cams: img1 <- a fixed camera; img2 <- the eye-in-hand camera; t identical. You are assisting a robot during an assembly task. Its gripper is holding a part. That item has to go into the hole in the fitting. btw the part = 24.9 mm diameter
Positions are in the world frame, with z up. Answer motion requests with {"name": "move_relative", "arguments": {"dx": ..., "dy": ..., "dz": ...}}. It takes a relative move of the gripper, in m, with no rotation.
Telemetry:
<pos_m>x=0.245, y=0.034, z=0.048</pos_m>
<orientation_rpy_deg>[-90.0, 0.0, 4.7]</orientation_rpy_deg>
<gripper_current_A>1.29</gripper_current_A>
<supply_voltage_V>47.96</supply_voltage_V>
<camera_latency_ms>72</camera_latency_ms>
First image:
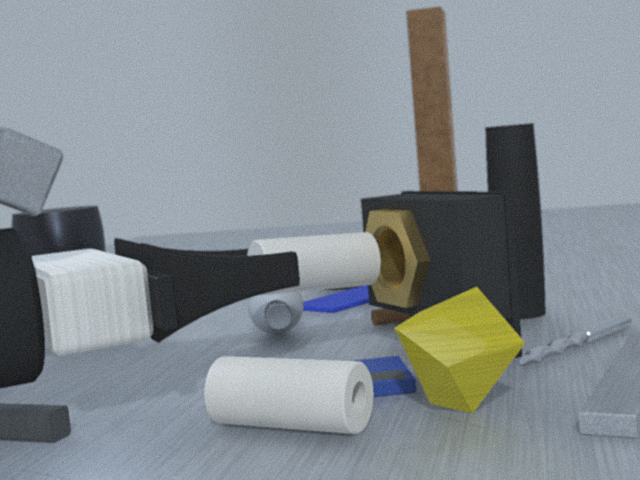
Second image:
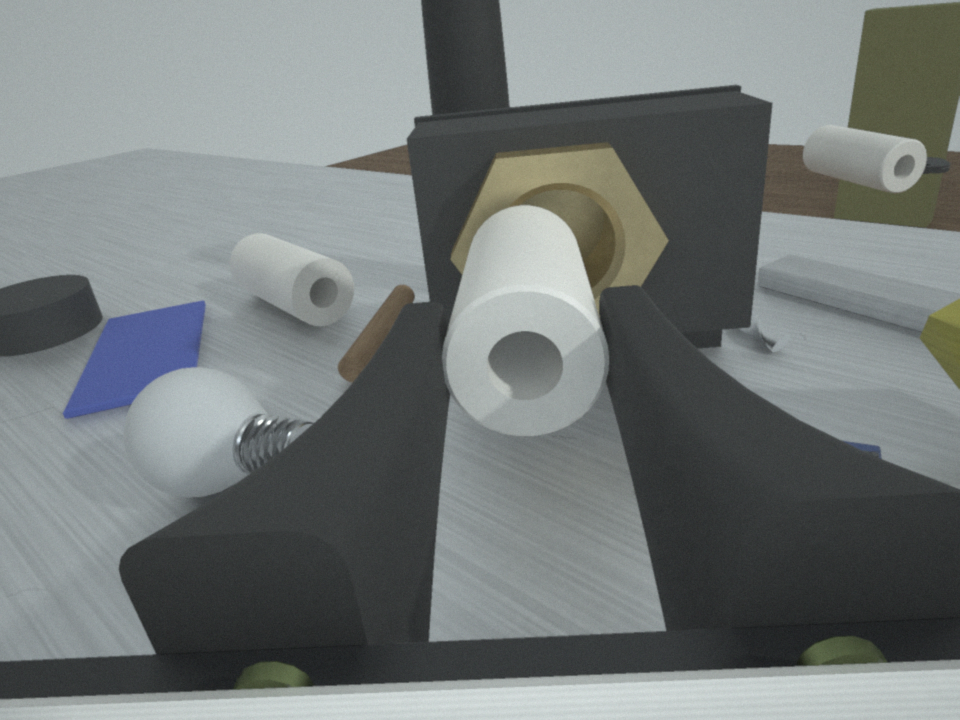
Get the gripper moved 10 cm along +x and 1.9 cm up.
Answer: {"name": "move_relative", "arguments": {"dx": 0.100, "dy": 0.000, "dz": 0.019}}
